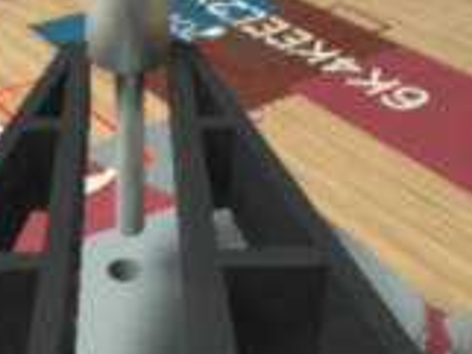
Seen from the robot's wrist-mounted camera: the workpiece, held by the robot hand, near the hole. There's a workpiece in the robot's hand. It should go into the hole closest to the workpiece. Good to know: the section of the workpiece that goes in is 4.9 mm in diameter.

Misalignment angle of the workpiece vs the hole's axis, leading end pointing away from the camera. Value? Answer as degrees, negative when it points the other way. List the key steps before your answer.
If it were straight, the workpiece would be seen about 52° from end-on
It's seen about 54° from end-on
Its top leans 54 - 52 = 2° further from the camera, so its leading end points nearer to the camera
So: -2
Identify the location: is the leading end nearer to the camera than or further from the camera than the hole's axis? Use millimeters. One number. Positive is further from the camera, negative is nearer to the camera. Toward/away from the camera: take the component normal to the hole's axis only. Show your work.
Leading end at (131, 234), hole at (124, 269)
Gap along the axis ≈ 8.2 mm
Pushed straight in, it lands at (131, 272)
Its miss has a component of 3.1 px nearer to the camera
Scale that way ≈ 3.91 px/mm
Offset = 3.1 / 3.91 = 0.8 mm
So: -0.8
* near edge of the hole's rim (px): (124, 281)
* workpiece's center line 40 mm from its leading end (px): (128, 12)
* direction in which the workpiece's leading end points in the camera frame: [0.00, 0.92, 0.40]
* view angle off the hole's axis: 49°
